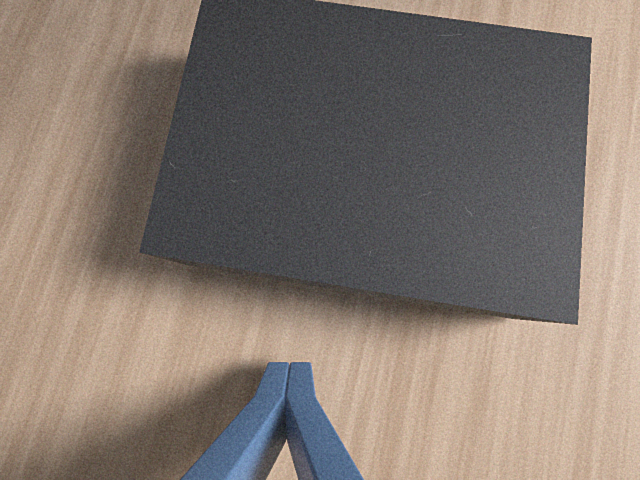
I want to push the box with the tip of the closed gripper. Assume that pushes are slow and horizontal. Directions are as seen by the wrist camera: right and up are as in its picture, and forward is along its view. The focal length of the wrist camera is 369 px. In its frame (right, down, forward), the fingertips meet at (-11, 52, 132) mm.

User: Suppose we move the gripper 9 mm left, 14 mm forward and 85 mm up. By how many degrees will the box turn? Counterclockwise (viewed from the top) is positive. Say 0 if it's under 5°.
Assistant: -35

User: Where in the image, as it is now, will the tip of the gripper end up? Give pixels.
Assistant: (270, 156)

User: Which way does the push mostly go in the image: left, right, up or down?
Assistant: up

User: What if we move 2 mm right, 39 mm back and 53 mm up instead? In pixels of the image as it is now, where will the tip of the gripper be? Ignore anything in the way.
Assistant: (285, 233)

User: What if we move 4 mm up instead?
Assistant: (290, 374)
